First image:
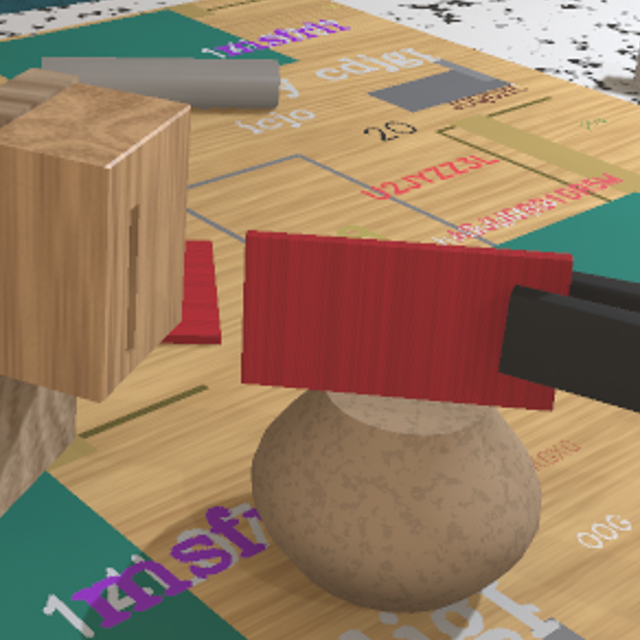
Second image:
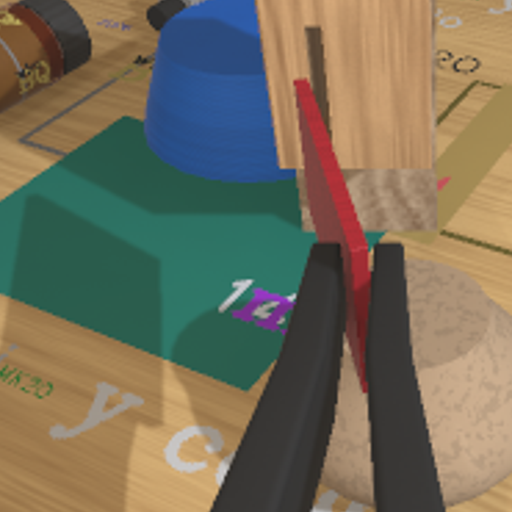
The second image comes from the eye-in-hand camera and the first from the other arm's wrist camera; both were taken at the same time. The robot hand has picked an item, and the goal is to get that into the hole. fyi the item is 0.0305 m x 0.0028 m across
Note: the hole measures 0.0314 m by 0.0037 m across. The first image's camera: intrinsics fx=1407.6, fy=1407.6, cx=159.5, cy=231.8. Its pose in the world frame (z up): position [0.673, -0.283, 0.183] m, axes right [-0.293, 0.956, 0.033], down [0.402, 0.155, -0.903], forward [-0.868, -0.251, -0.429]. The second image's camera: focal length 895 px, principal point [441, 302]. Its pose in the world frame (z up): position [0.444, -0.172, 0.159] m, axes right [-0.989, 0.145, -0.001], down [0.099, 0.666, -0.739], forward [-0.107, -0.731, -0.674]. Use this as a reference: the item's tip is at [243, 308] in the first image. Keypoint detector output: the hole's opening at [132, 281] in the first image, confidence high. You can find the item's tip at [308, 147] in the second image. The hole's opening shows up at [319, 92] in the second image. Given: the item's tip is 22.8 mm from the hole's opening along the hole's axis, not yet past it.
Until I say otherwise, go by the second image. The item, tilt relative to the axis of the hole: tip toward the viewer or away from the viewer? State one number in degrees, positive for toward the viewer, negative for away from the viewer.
-6

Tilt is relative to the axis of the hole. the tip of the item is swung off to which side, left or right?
left

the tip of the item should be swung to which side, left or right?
right

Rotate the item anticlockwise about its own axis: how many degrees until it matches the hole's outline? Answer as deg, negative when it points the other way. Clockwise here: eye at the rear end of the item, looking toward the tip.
0

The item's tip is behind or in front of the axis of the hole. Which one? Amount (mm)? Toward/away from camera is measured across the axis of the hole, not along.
0 mm

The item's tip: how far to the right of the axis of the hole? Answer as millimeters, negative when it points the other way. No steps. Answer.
0

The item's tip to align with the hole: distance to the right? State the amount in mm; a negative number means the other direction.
0

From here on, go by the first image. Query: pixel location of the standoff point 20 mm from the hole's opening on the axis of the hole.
[229, 306]

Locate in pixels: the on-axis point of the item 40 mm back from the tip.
[464, 326]

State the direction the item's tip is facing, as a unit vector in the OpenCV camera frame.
[-0.99, -0.07, 0.15]

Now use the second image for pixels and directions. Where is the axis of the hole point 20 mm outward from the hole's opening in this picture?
[309, 140]

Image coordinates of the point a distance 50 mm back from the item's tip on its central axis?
[356, 298]

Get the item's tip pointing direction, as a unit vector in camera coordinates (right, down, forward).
[-0.27, -0.62, 0.73]

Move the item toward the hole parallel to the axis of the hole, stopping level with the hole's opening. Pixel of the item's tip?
[319, 91]

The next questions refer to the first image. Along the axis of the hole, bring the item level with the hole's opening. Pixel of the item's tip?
[132, 280]

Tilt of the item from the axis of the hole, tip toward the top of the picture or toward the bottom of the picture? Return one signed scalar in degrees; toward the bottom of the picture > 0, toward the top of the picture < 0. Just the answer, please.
9

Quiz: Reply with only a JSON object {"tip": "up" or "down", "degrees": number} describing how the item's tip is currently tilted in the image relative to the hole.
{"tip": "down", "degrees": 9}

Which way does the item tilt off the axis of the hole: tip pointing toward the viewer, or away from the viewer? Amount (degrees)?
Toward, 13 degrees

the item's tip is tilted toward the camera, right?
yes
